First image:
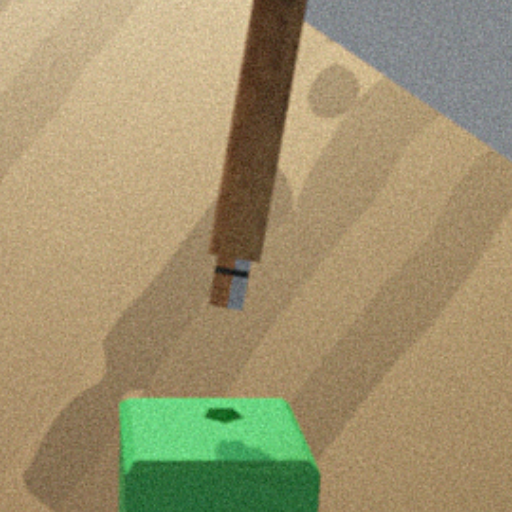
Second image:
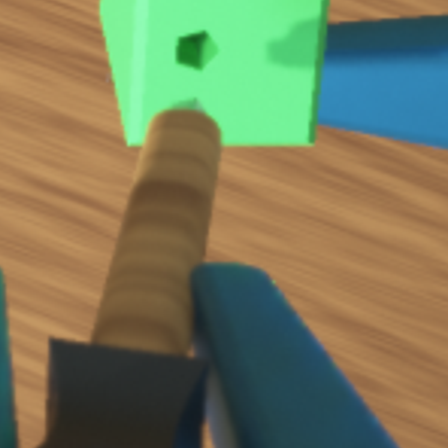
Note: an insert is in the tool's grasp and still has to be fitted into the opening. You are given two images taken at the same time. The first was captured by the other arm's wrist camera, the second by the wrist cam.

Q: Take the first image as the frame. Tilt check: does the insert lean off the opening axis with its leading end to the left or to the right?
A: left

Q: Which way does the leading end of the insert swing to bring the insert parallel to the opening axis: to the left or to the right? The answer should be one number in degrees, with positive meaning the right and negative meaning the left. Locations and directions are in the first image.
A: +8

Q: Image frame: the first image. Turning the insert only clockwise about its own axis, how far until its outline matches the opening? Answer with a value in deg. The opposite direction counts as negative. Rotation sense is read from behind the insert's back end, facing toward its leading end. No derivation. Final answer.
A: 0

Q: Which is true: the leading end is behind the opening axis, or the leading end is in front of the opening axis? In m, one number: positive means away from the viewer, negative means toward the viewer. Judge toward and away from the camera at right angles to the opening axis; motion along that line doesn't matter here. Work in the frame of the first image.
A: +0.002

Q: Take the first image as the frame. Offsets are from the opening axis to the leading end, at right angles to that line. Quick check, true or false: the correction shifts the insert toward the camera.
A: True

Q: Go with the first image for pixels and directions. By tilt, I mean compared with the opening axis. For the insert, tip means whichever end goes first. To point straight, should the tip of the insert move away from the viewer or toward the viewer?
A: away

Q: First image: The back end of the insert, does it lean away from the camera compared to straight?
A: Yes

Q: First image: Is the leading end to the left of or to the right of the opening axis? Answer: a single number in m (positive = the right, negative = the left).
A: 0.000

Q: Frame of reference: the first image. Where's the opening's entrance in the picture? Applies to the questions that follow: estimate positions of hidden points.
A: (223, 414)

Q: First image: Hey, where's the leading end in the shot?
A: (224, 307)

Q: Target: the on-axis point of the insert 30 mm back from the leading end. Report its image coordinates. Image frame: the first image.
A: (276, 21)

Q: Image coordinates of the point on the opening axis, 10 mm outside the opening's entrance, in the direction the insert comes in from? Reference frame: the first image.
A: (226, 324)

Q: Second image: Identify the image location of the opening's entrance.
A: (196, 50)

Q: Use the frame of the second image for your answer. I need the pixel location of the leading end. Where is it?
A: (189, 116)

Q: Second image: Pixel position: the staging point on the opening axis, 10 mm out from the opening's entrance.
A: (214, 109)

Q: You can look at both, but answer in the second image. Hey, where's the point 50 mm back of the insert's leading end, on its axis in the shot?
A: (122, 427)

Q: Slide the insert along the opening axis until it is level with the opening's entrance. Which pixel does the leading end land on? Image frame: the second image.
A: (171, 50)

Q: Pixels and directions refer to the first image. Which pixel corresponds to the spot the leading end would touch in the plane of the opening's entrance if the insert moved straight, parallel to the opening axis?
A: (221, 406)

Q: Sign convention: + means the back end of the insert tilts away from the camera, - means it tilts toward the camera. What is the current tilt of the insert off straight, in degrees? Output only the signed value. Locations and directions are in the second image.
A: -14

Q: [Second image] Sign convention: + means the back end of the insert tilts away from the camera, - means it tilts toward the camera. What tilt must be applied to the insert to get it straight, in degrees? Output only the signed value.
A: +14

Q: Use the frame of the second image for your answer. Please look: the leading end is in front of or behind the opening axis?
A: in front

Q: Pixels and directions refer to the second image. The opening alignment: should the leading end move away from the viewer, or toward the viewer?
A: away
